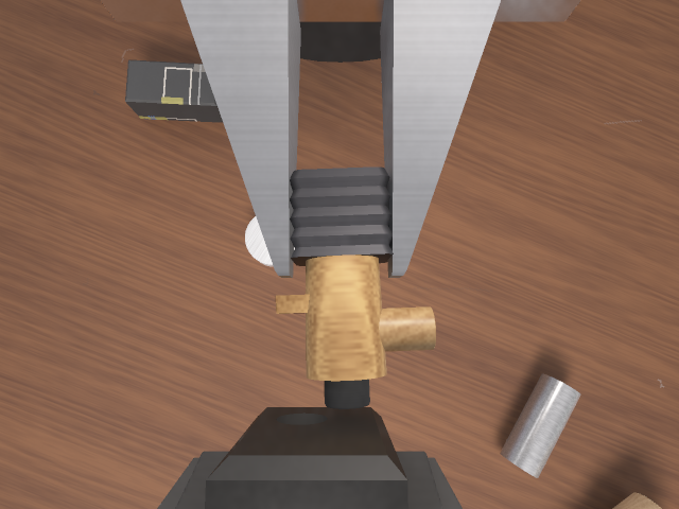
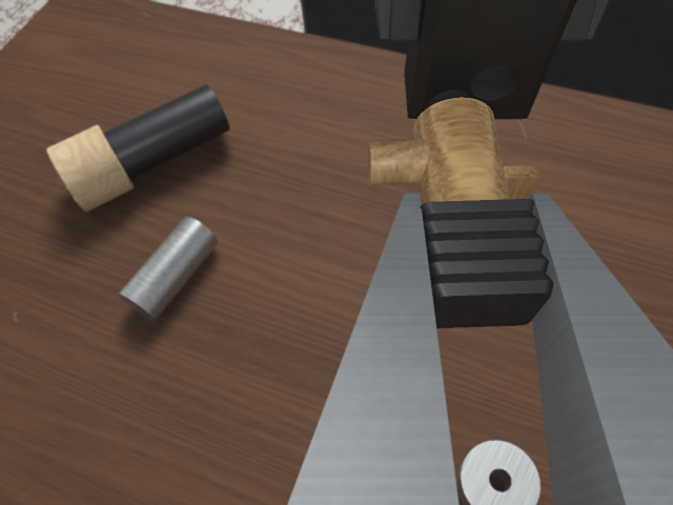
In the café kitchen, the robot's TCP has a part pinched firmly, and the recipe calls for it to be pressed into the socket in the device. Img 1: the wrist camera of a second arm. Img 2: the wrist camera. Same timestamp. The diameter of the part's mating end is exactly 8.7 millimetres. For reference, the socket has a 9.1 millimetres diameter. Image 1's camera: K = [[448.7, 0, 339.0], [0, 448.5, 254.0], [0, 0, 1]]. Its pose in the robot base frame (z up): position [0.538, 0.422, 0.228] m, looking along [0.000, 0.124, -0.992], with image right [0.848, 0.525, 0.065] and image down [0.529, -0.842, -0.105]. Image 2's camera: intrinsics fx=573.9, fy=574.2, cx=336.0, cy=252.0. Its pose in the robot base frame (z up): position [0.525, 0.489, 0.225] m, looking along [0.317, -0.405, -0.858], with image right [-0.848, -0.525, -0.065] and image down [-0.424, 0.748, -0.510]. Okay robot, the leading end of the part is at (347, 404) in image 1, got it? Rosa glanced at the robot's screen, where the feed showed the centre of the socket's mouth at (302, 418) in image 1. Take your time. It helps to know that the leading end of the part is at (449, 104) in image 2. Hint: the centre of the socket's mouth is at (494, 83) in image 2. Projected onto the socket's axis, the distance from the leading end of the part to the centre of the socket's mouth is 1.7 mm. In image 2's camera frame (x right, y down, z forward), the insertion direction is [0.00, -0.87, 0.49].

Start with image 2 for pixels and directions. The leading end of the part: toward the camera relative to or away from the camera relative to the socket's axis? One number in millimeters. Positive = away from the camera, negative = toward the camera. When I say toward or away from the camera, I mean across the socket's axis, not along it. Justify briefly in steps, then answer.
Image 2: tip at (449, 104), socket at (494, 83)
Image 1: tip at (347, 404), socket at (302, 418)
Let g be the gap along the axis, d the offset away from image 2's camera, and s the offset to the right in image 2
s ≈ -9.1 mm
In image 2 it looks 1.8 mm out along the axis: 0.72 g + 0.69 d + 0.04 s = 1.8
In image 1 it looks 2.3 mm out along the axis: 0.98 g + 0.21 d - 0.05 s = 2.3
Solving: g = 1.6 mm, d = 1.5 mm
Final answer: 1.5
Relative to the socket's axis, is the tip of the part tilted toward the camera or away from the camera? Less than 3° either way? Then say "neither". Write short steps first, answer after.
If it were straight, the part would be seen about 47° from end-on
It's seen about 48° from end-on
Its rear end leans 48 - 47 = 1° away from the camera, so its tip points toward the camera
Final answer: neither
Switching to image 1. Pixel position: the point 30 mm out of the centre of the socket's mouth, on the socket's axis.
(303, 253)
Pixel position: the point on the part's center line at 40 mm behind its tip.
(339, 199)
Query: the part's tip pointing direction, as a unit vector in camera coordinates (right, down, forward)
[0.04, 0.99, -0.14]
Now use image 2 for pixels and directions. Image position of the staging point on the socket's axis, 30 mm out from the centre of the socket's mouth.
(518, 214)
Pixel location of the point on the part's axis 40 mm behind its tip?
(481, 287)
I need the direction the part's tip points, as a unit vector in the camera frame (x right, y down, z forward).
[-0.04, -0.88, 0.48]
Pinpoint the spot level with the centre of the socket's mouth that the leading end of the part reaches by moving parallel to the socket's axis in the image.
(448, 98)
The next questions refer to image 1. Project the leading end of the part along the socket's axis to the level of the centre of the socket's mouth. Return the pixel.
(347, 413)
